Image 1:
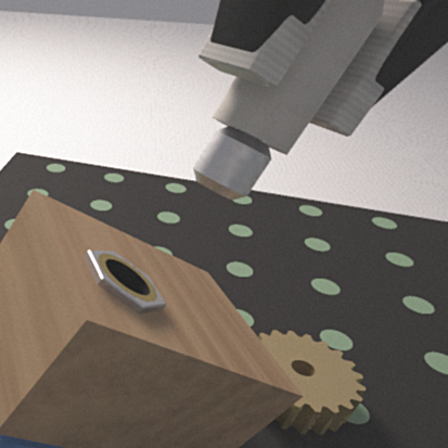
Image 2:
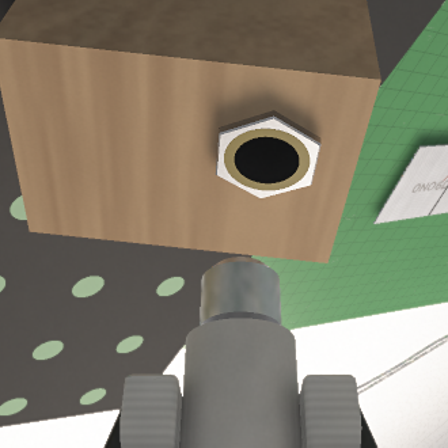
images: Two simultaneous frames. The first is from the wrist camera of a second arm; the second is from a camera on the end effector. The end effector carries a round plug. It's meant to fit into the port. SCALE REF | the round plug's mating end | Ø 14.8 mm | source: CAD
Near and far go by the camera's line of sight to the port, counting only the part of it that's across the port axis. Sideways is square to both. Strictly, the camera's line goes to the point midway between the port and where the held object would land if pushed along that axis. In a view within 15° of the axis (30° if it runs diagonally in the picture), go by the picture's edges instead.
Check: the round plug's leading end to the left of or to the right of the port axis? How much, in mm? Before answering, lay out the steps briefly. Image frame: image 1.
Tip at (214, 189), port at (127, 276)
Gap along the axis ≈ 30.6 mm
Pushed straight in, it lands at (138, 281)
Its miss has a component of 10.9 px right
Scale that way ≈ 3.62 px/mm
Offset = 10.9 / 3.62 = 3.0 mm
Answer: 3.0 mm right
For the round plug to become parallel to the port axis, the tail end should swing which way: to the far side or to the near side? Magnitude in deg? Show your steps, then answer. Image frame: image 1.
If it were straight, the round plug would be seen about 83° from end-on
It's seen about 86° from end-on
Its tail end leans 86 - 83 = 3° to the far side, so its tip points to the near side
Answer: 3 deg to the near side
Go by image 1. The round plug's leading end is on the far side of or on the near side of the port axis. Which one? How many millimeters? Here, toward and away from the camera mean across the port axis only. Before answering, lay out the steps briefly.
Image 1: tip at (214, 189), port at (127, 276)
Image 2: tip at (240, 270), port at (266, 160)
Let g be the gap along the axis, d the offset away from image 1's camera, and s the offset to the right in image 1
s ≈ 3.0 mm
In image 1 it looks 29.8 mm out along the axis: 0.94 g + 0.33 d = 29.8
In image 2 it looks -4.1 mm across the axis (right is positive): -0.7 d - 0.72 s = -4.1
Solving: g = 30.7 mm, d = 2.8 mm
Answer: 2.8 mm to the far side
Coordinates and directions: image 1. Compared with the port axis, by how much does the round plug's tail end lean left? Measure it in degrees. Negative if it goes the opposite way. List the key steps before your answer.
Tip at (214, 189)
30 mm back along its center line: (293, 66)
If it were straight, that would be at (310, 75)
The difference has a component of 19.0 px left
At about 4.59 px/mm, that's 19.0 / 4.59 = 4.1 mm
Its tail end leans asin(4.1 / 30) = 8° that way, so its tip points right
Answer: 8
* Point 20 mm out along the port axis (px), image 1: (175, 218)
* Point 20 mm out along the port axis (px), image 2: (263, 228)
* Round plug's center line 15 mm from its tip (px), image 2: (240, 347)
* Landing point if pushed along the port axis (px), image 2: (249, 159)
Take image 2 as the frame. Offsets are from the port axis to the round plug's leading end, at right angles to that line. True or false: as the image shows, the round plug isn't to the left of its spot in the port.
False
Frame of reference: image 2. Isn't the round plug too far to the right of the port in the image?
No
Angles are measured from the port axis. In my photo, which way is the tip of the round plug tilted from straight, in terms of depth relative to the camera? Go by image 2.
Toward the camera
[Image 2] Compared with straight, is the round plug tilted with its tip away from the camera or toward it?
It's tilted with its tip toward the camera.
